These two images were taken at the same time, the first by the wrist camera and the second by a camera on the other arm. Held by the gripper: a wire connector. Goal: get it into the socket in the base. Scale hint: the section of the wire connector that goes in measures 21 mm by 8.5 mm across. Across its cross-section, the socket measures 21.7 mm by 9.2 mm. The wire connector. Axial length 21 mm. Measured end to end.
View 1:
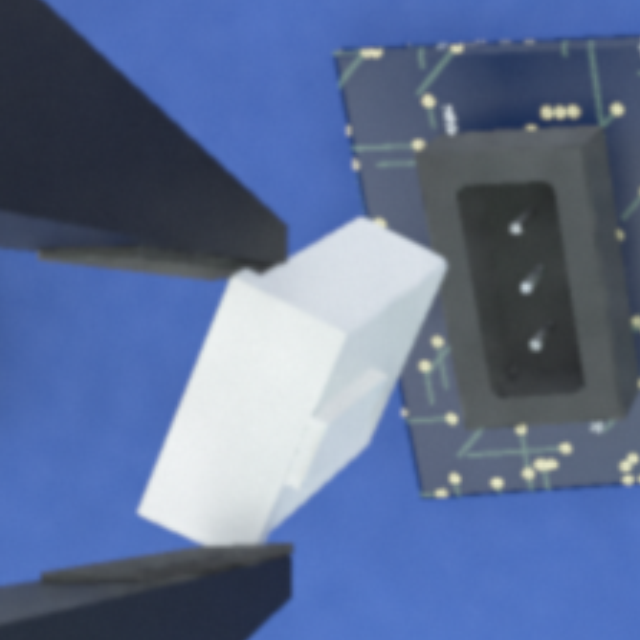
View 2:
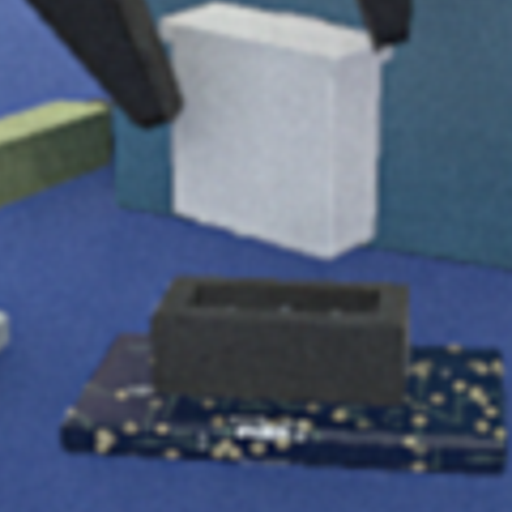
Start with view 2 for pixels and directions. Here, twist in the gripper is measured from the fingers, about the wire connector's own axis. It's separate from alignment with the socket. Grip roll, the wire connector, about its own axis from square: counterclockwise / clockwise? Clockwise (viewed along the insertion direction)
Clockwise
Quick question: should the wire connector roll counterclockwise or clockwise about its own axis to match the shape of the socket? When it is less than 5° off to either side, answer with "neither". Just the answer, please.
Counterclockwise
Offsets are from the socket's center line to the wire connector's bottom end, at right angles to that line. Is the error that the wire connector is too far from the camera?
No
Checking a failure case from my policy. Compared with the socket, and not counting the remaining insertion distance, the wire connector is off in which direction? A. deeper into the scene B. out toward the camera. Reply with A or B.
B
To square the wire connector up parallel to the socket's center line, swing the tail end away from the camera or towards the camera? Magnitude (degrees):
6° away
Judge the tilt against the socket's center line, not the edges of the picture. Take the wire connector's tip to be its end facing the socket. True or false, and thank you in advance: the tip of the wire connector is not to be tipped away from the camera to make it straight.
True
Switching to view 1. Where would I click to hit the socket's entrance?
[522, 292]
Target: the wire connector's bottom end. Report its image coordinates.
[362, 335]
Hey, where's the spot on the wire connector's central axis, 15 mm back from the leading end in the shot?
[279, 396]
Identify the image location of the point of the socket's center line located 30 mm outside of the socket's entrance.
[429, 400]
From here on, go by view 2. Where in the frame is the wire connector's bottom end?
[272, 224]
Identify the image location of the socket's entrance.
[283, 297]
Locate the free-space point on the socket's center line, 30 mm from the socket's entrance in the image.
[286, 34]
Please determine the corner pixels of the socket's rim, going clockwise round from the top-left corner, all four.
[196, 282], [381, 289], [376, 314], [183, 306]
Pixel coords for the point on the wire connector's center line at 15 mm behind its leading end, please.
[273, 87]
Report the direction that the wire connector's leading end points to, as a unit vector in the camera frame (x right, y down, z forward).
[0.01, 0.90, 0.43]
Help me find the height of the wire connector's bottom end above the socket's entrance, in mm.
11.7
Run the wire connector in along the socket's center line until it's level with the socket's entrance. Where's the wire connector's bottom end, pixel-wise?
[271, 329]
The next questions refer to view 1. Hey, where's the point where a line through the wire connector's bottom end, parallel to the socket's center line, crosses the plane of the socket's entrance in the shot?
[403, 297]
